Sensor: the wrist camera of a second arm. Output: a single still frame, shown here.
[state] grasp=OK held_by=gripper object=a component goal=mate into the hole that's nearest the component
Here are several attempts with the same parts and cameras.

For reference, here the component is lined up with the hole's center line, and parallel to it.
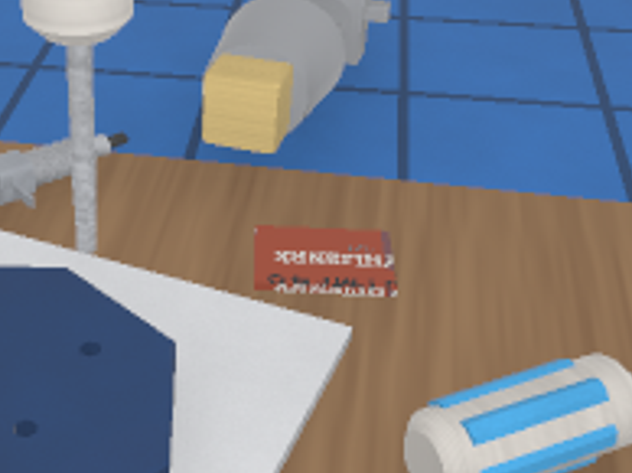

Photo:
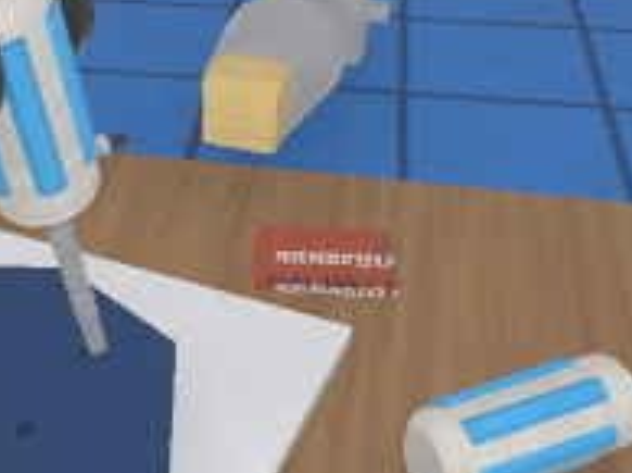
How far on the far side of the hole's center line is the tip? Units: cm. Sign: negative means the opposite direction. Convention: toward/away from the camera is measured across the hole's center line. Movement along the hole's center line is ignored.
-0.27

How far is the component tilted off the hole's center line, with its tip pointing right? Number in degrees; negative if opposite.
9.6

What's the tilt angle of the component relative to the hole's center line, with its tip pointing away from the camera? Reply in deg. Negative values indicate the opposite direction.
14.6

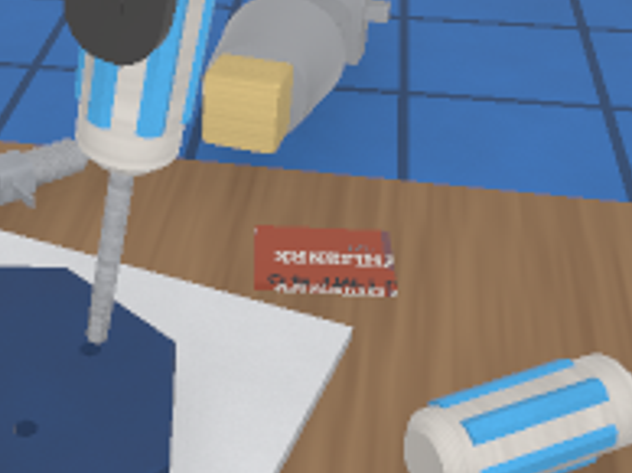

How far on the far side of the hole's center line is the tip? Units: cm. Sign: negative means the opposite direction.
-0.07

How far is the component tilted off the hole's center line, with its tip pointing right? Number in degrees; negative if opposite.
-8.0

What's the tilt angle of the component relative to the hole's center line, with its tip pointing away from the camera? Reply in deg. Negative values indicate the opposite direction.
4.5

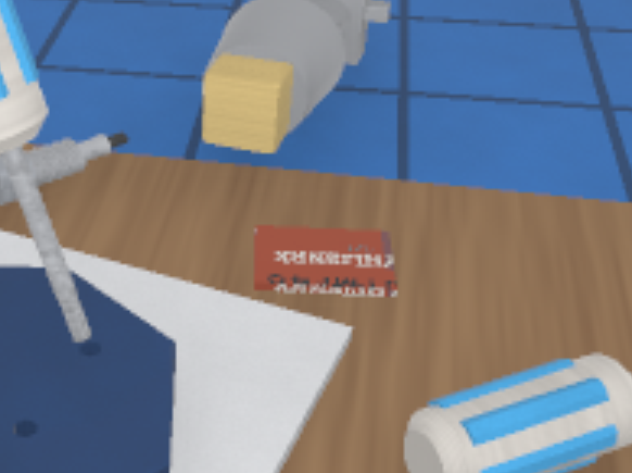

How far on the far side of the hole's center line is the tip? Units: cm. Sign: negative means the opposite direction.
0.27

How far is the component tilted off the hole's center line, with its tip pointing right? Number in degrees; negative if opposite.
16.7

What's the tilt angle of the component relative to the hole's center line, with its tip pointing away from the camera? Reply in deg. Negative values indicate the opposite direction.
-12.1

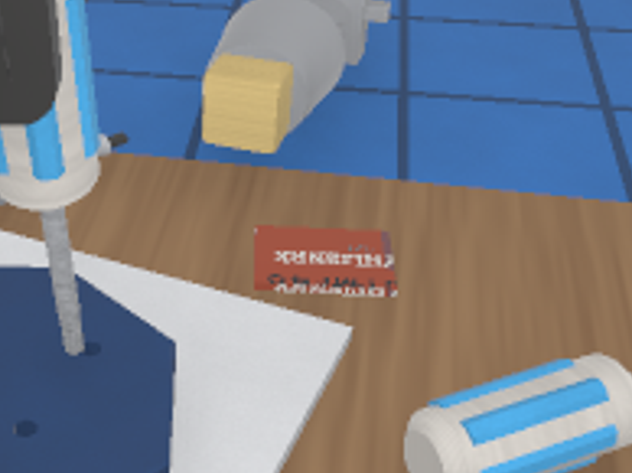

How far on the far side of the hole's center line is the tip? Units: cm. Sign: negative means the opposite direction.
-0.09

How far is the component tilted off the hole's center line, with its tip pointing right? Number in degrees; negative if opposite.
4.1

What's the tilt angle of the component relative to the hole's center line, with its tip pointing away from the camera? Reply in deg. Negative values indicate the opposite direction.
11.0

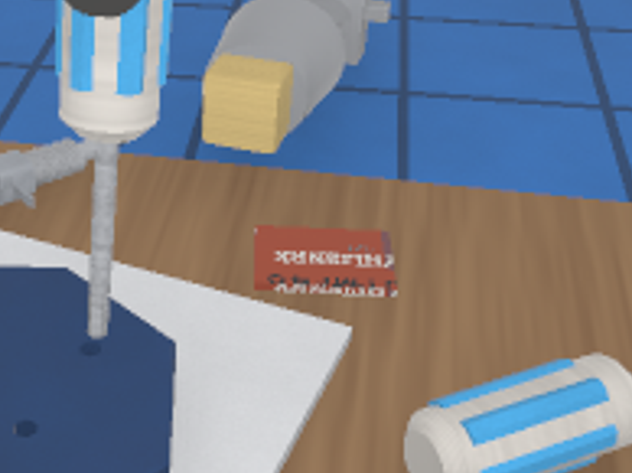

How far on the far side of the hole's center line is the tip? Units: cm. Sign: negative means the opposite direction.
0.32

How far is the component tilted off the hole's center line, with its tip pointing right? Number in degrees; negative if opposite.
-4.2

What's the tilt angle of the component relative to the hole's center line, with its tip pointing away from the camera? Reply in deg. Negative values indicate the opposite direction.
-7.7

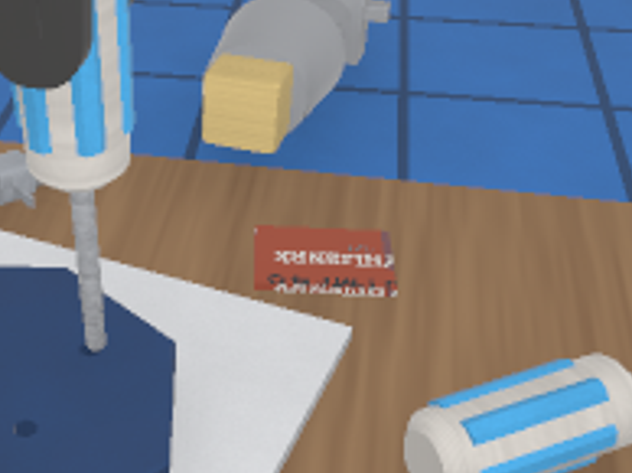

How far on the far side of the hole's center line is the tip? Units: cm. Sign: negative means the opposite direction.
0.09

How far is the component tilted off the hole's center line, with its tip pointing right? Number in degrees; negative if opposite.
2.4

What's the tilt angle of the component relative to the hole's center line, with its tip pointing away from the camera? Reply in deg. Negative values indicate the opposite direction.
6.5

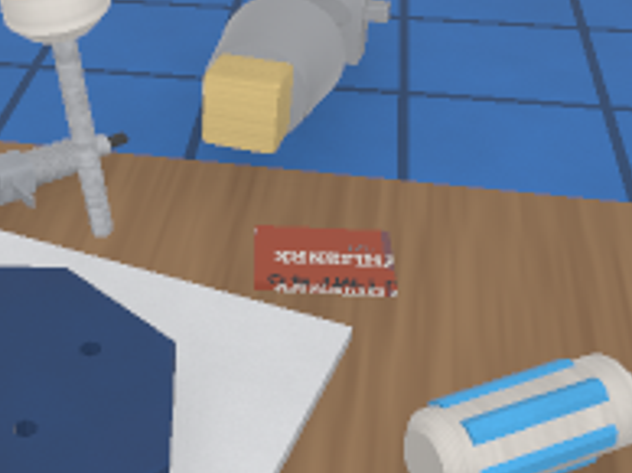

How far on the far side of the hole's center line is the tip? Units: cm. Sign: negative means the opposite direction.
0.65

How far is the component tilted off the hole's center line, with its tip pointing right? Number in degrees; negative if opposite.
8.2

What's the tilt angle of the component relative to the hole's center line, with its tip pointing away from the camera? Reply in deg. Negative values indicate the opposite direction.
2.6
